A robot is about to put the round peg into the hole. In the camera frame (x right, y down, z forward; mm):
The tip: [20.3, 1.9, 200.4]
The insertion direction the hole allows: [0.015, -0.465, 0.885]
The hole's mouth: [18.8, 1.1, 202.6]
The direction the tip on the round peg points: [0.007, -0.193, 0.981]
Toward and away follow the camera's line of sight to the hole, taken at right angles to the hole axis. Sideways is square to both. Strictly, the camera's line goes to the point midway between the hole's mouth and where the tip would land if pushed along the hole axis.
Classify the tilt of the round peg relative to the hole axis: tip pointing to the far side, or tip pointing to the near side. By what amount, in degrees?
16° to the far side
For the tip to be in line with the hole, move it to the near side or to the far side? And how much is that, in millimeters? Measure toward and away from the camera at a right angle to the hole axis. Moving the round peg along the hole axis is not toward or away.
0 mm
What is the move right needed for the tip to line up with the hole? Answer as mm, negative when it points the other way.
-2
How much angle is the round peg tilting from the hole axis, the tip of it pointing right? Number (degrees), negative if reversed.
-3
